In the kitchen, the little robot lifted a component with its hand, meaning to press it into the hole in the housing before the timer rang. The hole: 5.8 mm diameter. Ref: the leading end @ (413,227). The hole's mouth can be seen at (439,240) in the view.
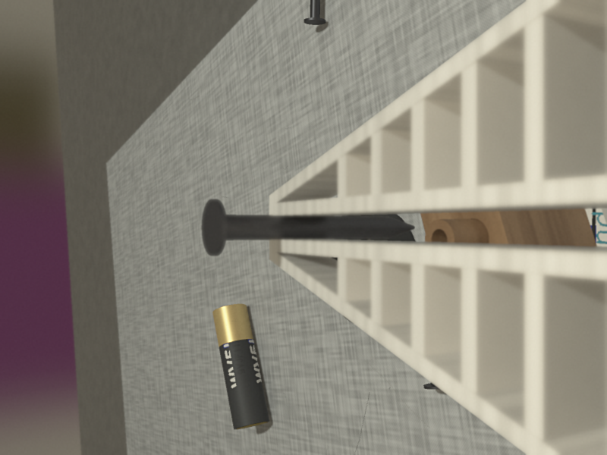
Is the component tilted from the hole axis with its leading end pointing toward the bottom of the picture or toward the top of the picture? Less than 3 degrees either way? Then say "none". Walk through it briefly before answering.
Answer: Leading end at (413,227)
30 mm back along its center line: (296,227)
If it were straight, that would be at (299,230)
The difference has a component of 3.6 px toward the top of the picture
At about 4.96 px/mm, that's 3.6 / 4.96 = 0.7 mm
Its tail end leans asin(0.7 / 30) = 1° that way, so its leading end points toward the bottom of the picture
So: none
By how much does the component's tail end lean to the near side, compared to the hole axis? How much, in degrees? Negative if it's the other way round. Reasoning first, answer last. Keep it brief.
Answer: If it were straight, the component would be seen about 49° from end-on
It's seen about 51° from end-on
Its tail end leans 51 - 49 = 2° to the far side, so its leading end points to the near side
So: -2
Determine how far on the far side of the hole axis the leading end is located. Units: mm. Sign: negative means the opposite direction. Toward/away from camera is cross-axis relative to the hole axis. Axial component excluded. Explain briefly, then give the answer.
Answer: Leading end at (413,227), hole at (439,240)
Gap along the axis ≈ 16.9 mm
Pushed straight in, it lands at (468,225)
Its miss has a component of 29.4 px to the near side
Scale that way ≈ 2.93 px/mm
Offset = 29.4 / 2.93 = 10.0 mm
So: -10.0
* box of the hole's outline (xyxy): [431, 228, 447, 251]
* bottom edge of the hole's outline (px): (439,251)
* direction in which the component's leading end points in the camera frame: [0.88, 0.00, 0.48]
